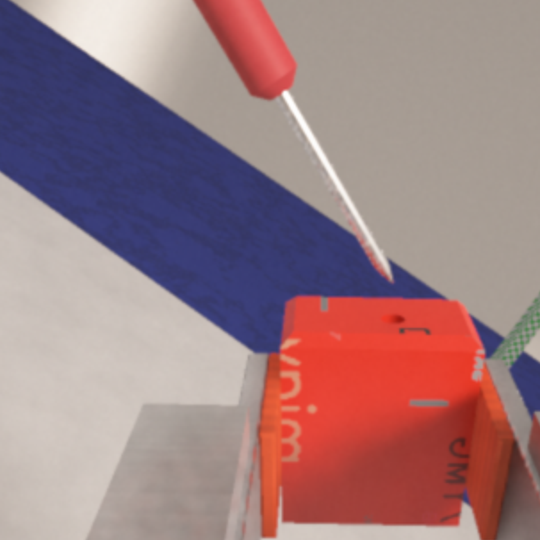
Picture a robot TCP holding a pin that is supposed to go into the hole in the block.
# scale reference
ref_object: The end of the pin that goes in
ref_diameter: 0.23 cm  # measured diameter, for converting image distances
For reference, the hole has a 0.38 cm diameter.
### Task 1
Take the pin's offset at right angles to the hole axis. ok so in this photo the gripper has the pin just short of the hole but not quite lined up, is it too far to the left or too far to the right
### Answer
too far to the left

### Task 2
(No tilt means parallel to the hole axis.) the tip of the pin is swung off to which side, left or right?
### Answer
right

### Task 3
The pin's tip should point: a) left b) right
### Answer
a

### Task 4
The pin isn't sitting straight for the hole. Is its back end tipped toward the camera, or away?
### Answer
Toward

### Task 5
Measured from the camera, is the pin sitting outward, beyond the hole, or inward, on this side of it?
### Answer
Outward
